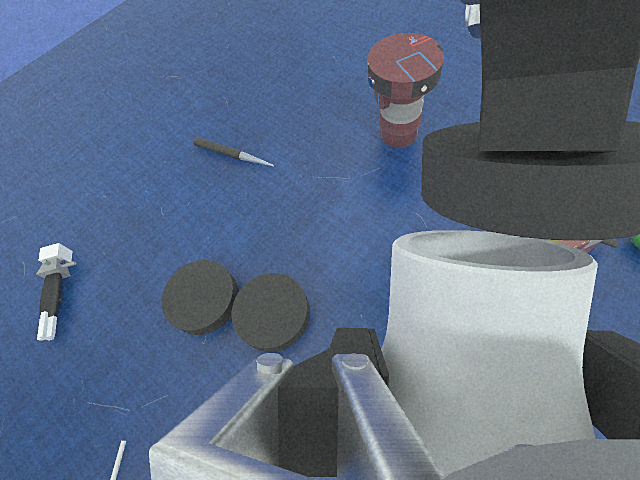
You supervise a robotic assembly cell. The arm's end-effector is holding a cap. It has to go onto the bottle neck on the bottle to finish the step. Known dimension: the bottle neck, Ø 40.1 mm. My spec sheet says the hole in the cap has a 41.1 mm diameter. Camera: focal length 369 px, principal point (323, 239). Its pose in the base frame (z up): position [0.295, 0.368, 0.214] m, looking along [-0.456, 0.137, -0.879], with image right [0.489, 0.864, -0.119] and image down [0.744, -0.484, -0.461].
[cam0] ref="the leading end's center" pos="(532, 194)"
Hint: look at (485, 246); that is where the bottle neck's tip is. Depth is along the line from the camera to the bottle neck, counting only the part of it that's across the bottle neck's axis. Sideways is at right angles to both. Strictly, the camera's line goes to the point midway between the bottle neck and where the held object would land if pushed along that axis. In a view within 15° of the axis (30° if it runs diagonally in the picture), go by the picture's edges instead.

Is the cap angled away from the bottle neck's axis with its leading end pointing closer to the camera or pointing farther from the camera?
farther
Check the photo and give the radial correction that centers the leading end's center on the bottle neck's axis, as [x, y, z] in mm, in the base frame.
[-5.0, -6.1, -0.6]
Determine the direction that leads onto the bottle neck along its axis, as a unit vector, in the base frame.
[0.63, -0.46, -0.63]
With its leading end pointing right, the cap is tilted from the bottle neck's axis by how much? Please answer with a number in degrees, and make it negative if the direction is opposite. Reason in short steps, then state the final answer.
Leading end at (532, 194)
10 mm back along its center line: (540, 145)
If it were straight, that would be at (538, 144)
The difference has a component of 1.0 px right
At about 5.78 px/mm, that's 1.0 / 5.78 = 0.2 mm
Its back end leans asin(0.2 / 10) = 1° that way, so its leading end points left
Final answer: -1
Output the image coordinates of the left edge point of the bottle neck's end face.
(399, 237)
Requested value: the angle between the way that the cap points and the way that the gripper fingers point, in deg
15
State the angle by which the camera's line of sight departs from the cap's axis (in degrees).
72
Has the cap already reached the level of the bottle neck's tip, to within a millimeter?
no
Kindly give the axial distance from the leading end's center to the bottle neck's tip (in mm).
11.6
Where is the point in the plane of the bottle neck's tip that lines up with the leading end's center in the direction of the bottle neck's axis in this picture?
(525, 248)
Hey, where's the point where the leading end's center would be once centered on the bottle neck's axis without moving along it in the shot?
(491, 193)
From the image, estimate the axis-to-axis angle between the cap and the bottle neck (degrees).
15
